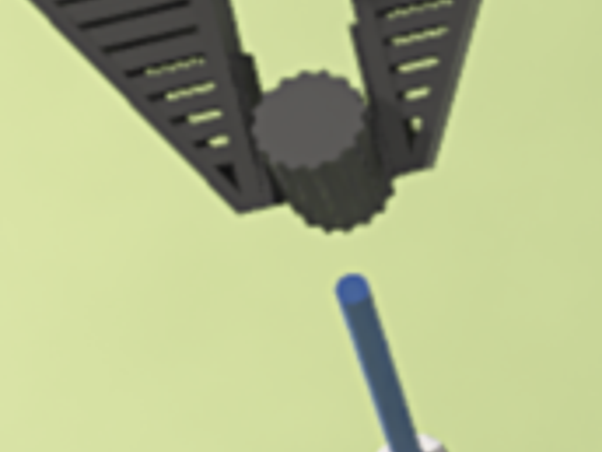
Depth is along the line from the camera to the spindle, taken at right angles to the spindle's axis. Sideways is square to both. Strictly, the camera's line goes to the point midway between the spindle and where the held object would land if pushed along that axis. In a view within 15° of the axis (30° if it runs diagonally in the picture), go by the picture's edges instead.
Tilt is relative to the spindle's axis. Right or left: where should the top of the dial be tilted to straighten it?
right
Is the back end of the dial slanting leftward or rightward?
It slants leftward.
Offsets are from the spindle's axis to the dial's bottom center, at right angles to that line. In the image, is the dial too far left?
No
